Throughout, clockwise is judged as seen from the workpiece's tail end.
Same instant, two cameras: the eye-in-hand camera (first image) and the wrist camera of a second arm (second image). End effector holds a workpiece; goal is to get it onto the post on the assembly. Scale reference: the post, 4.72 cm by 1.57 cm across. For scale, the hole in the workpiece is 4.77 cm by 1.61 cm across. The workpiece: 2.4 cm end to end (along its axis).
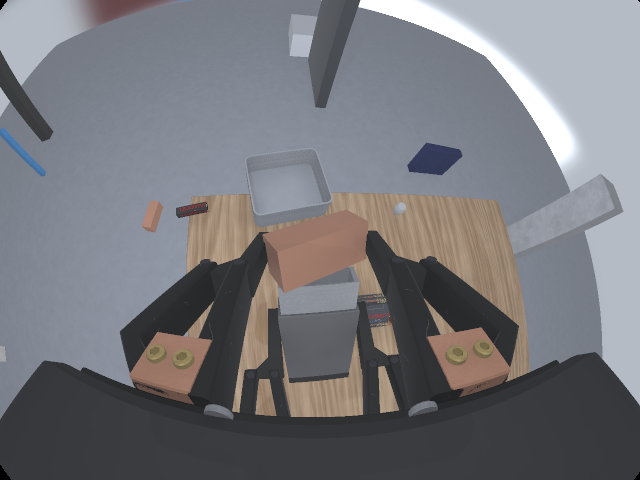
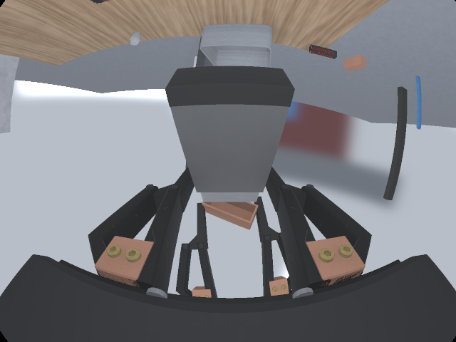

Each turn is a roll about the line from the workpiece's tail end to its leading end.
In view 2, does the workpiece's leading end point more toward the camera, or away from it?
toward
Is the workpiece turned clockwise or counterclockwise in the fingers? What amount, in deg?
30.5 deg counterclockwise
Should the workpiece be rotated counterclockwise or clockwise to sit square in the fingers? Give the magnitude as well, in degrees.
30.5 deg clockwise
